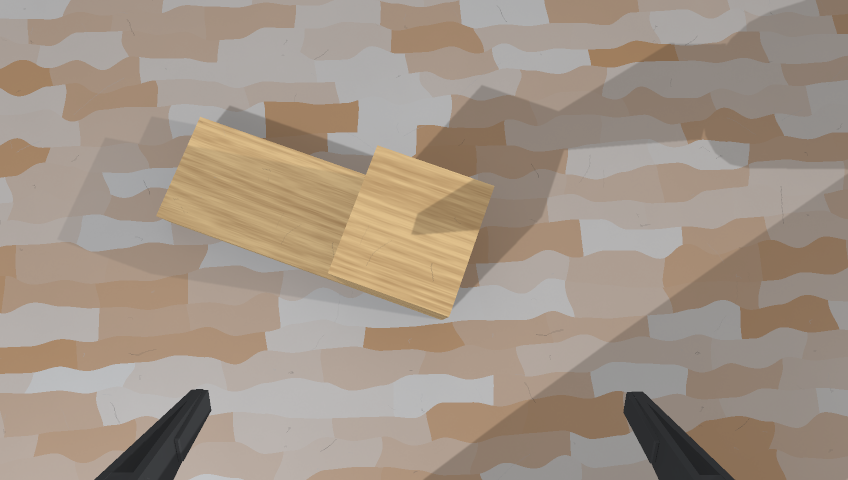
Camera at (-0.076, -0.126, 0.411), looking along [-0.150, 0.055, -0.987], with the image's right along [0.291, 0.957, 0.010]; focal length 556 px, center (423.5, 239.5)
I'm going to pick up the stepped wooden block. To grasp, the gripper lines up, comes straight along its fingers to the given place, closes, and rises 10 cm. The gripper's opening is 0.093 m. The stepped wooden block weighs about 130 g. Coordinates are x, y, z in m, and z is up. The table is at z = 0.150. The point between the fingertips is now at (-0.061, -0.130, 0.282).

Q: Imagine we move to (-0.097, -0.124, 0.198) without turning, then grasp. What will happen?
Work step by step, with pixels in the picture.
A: Open fingertips: (285, 276) and (527, 277)
Their height above the table: 0.048 m
Way in: clear.
The fingers overlap it by 0.021 m from their tips.
Width at the pads: 0.048 m
Once gripped, the pads press on it about 10° from head-on.
Weight: about 130 g
Center of mass: (367, 229)
The pads can hold that.
Answer: It's held firmly, and lifts cleanly.

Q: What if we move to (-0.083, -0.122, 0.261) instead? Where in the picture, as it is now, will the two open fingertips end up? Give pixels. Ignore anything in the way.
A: (250, 302) and (596, 304)

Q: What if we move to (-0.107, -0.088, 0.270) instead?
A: (344, 175) and (698, 178)
